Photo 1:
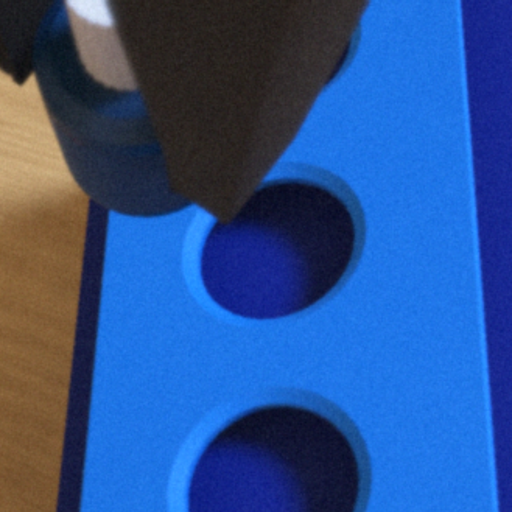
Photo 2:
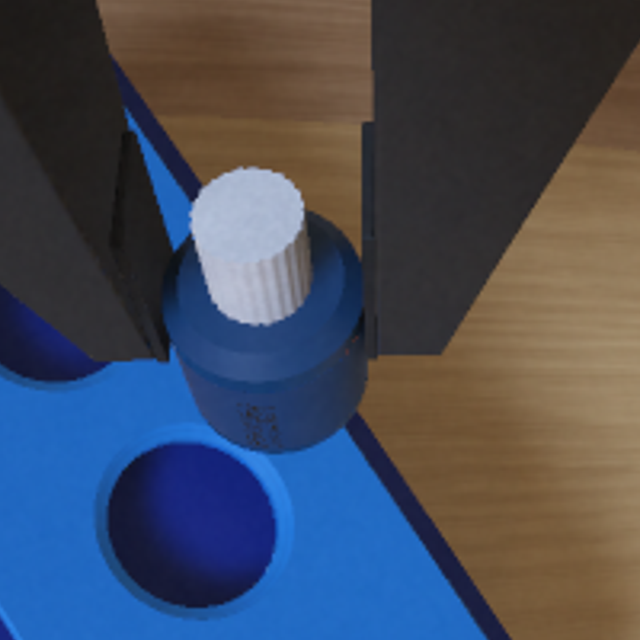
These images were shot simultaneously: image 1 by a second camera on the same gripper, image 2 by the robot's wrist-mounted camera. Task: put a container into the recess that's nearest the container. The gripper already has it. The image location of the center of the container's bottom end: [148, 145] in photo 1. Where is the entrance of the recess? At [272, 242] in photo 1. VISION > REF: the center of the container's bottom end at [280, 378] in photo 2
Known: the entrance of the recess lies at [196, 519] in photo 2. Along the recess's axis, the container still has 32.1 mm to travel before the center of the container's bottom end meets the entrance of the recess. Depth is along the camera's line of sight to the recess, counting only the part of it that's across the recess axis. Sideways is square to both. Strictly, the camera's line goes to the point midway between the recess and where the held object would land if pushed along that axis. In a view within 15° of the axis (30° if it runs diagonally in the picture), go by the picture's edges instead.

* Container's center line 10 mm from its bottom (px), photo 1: [141, 107]
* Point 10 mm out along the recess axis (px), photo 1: [251, 205]
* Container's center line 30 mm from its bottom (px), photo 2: [253, 246]
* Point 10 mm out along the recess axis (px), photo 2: [213, 496]
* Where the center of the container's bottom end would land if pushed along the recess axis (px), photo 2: [214, 470]
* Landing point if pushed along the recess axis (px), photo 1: [230, 274]
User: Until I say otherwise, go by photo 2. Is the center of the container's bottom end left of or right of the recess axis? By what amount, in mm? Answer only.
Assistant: Right, 2.2 mm
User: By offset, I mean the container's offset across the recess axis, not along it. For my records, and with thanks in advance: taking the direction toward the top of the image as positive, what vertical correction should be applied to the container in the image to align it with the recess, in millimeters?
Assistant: -7.5 mm
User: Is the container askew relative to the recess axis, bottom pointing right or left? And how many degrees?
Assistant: Right, 22°
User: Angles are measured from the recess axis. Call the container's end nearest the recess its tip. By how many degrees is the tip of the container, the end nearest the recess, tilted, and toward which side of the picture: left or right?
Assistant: 22° to the right
